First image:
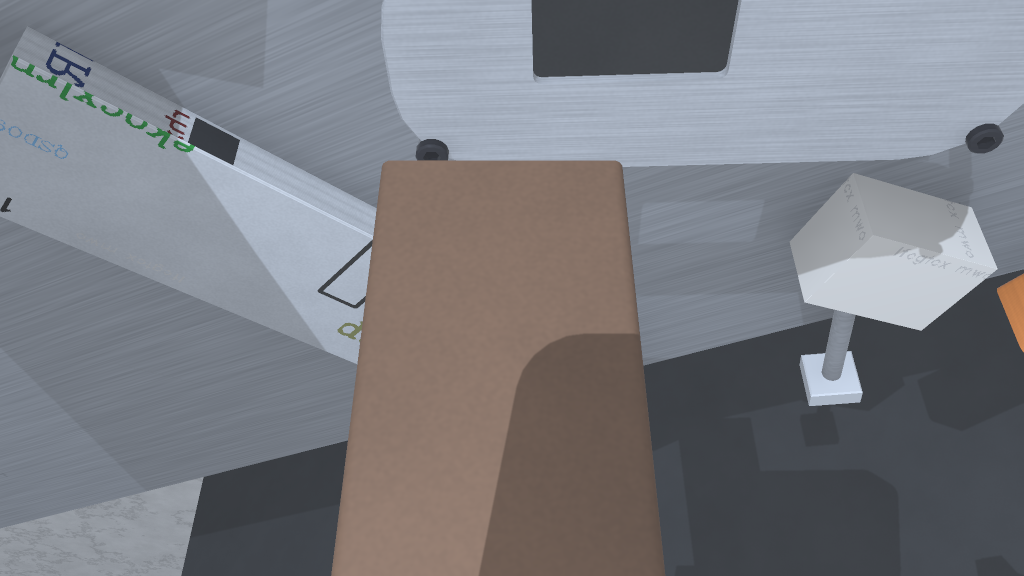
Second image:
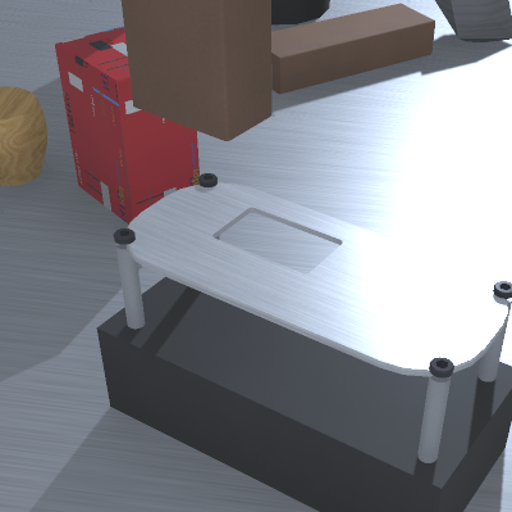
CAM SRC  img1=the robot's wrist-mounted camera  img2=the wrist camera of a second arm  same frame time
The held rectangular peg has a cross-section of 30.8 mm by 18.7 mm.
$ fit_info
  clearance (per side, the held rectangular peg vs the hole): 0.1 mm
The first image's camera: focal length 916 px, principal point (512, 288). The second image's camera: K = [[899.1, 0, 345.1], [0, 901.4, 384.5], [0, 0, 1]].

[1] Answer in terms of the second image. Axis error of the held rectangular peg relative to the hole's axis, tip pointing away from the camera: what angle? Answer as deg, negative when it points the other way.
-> 0

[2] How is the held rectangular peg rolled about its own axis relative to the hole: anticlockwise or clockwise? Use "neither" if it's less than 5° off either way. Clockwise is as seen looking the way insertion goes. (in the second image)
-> neither

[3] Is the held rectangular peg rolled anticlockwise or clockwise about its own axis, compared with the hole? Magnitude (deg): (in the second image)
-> Clockwise, 2°

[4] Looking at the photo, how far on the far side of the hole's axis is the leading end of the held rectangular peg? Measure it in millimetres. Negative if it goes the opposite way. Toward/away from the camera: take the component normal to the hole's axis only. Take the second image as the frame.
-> 8.8

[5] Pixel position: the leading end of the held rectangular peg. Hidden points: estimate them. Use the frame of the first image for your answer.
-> (502, 210)

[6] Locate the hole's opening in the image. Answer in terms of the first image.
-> (633, 32)

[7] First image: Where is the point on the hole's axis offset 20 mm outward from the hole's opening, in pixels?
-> (645, 121)

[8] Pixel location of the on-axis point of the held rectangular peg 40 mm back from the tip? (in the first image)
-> (500, 483)

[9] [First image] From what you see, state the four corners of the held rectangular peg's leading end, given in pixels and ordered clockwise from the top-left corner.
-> (380, 160), (623, 160), (611, 255), (395, 255)

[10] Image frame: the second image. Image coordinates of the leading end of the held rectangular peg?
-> (202, 110)

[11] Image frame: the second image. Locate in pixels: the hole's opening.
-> (277, 238)

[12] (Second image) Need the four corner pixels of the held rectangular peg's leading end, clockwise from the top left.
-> (130, 105), (180, 81), (274, 114), (227, 142)

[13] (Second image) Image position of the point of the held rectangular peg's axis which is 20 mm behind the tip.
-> (197, 30)

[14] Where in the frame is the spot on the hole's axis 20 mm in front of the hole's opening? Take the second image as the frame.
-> (277, 172)

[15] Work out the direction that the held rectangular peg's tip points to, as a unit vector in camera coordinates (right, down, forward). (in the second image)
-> [-0.05, 0.74, 0.67]

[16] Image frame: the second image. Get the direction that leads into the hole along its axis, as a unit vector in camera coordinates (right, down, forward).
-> [-0.05, 0.74, 0.67]

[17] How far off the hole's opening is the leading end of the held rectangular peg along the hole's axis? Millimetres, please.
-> 32.6 mm

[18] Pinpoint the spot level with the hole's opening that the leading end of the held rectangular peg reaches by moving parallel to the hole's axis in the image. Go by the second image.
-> (209, 222)

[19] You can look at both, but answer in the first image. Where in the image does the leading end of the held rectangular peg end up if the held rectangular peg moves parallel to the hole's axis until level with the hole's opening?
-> (503, 57)
